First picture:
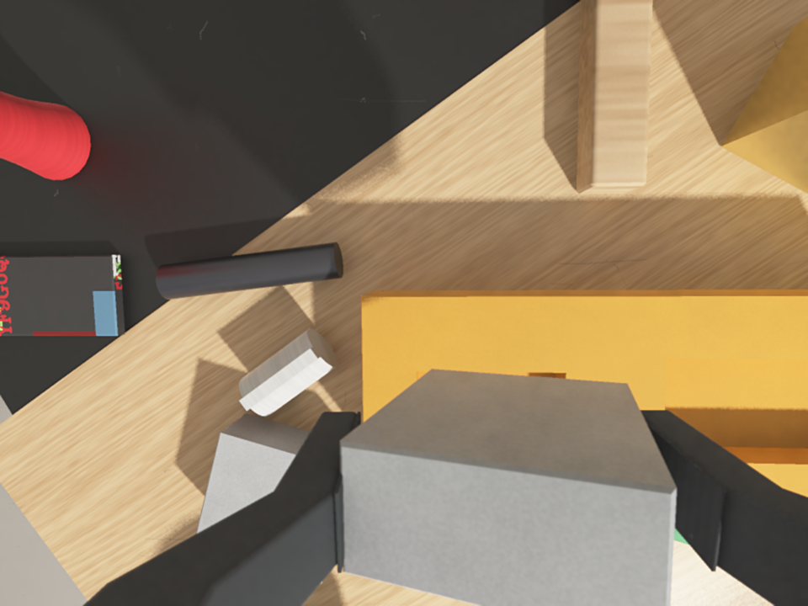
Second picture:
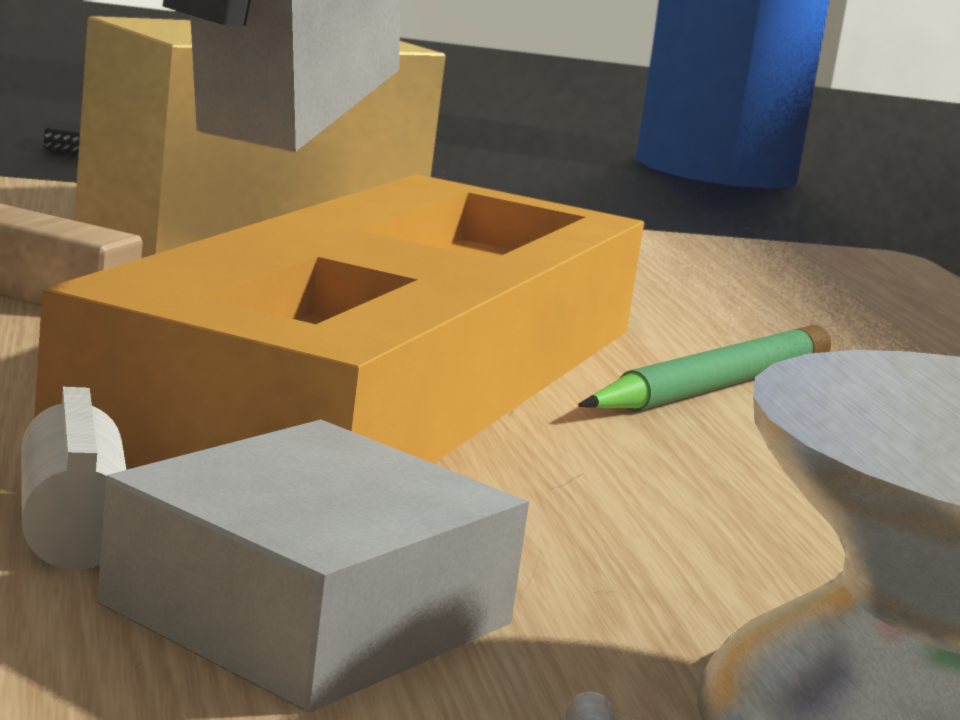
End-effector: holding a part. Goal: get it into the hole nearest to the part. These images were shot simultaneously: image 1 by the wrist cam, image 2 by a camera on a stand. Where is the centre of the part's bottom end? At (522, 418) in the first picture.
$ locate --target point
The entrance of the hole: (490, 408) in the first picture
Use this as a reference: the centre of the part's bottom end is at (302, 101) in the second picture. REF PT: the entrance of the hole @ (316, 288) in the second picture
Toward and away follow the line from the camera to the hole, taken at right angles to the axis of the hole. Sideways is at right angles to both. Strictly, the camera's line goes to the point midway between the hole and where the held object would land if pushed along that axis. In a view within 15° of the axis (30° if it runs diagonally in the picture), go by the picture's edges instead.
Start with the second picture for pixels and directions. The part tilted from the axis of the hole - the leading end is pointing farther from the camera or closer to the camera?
farther
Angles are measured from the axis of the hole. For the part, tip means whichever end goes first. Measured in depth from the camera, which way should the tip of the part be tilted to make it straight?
Toward the camera
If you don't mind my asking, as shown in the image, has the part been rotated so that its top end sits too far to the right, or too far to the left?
Its top end sits 6° too far to the left.
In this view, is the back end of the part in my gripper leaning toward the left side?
Yes
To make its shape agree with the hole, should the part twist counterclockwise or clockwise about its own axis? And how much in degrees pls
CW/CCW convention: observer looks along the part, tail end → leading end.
0°
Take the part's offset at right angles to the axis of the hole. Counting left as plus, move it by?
-8 mm
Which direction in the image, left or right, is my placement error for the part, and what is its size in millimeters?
Left, 8 mm
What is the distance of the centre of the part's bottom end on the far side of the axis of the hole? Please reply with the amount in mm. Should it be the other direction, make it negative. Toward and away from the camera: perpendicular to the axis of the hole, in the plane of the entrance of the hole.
8
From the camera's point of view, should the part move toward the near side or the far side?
Toward the near side.
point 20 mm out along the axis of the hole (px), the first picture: (497, 428)
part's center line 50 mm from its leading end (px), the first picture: (492, 516)
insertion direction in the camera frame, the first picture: [0.06, -0.09, 0.99]
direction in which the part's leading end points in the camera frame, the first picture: [0.33, -0.09, 0.94]
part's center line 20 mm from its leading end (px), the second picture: (300, 16)
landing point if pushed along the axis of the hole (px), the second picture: (284, 275)
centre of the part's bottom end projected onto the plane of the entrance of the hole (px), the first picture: (502, 380)
